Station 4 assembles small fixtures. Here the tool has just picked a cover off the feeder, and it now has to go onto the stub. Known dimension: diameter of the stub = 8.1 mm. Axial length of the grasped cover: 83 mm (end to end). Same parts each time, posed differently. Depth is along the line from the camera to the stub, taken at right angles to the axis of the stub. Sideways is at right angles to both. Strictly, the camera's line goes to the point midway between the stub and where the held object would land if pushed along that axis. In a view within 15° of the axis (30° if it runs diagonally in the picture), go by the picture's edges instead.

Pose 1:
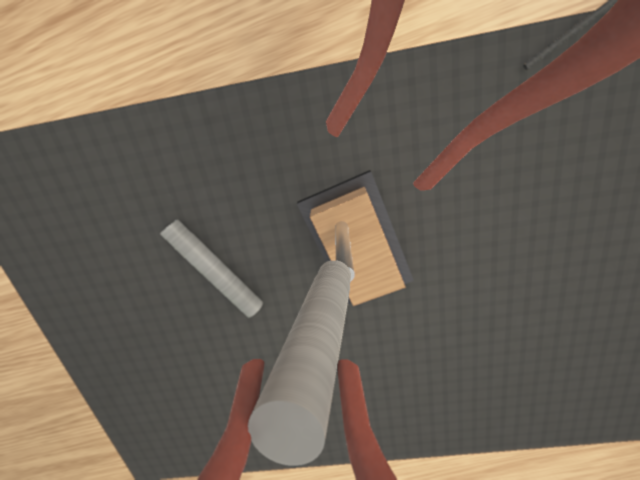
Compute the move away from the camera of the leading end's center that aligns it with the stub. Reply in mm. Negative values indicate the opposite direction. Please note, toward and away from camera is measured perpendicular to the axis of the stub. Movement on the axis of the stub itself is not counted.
0.6
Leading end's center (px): (334, 275)
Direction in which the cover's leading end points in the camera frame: [0.16, -0.26, 0.95]

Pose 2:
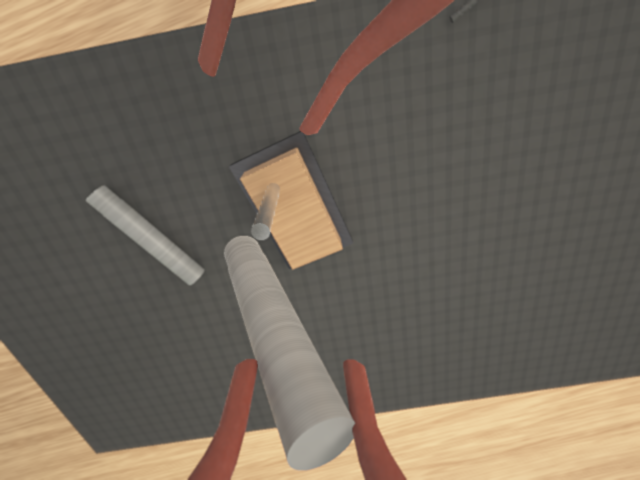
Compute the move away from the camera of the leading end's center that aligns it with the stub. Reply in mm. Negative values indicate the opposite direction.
-5.4
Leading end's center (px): (242, 251)
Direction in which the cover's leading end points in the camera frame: [-0.39, -0.43, 0.81]

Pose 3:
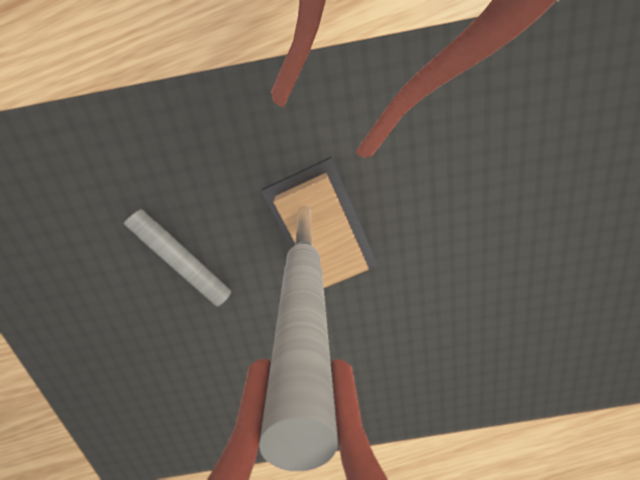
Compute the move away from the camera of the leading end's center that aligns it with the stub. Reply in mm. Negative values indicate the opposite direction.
0.0
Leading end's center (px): (303, 258)
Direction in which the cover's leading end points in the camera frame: [-0.04, -0.38, 0.93]

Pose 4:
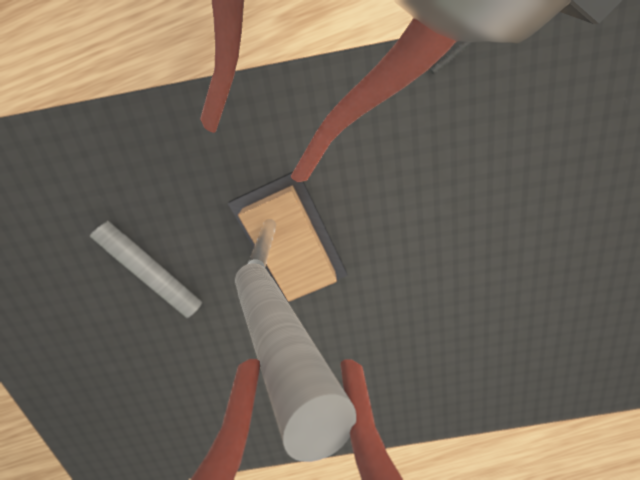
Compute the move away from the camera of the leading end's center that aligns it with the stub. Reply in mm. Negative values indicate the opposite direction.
0.0
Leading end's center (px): (252, 279)
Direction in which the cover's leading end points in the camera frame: [-0.35, -0.23, 0.91]

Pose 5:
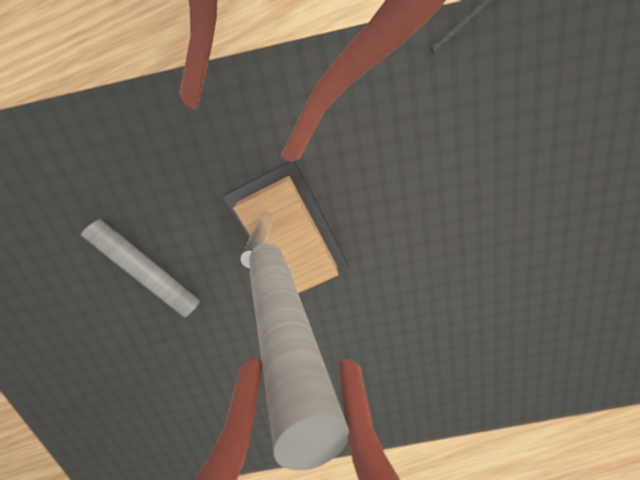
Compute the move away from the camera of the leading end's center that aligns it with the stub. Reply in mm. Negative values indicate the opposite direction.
3.9
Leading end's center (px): (266, 258)
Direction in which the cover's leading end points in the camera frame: [-0.26, -0.38, 0.89]

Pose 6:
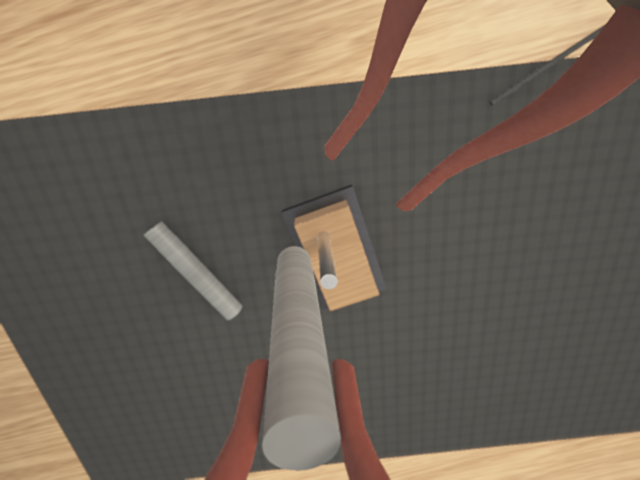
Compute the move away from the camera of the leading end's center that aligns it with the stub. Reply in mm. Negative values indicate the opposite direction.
15.9
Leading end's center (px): (294, 261)
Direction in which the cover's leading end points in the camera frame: [-0.09, -0.36, 0.93]

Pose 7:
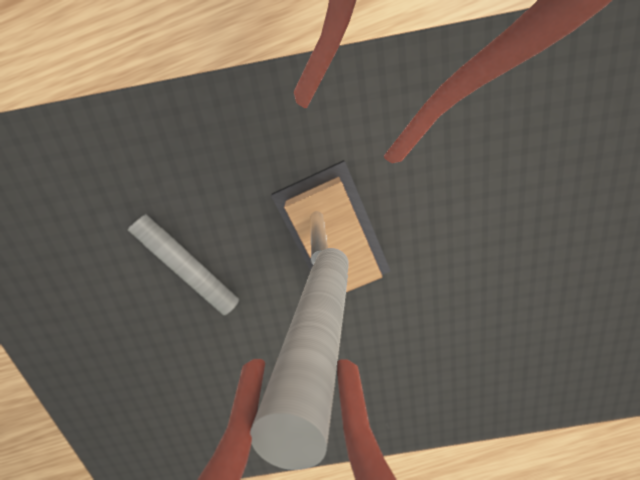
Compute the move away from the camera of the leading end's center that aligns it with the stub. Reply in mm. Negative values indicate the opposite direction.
-1.9
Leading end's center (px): (332, 263)
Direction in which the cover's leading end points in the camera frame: [0.14, -0.35, 0.93]

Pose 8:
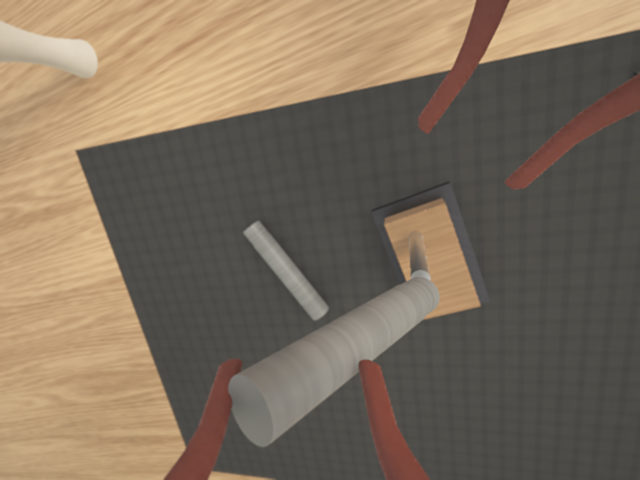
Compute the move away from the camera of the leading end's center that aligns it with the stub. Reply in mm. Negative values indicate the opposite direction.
0.0
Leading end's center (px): (421, 294)
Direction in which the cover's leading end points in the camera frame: [0.66, -0.16, 0.74]
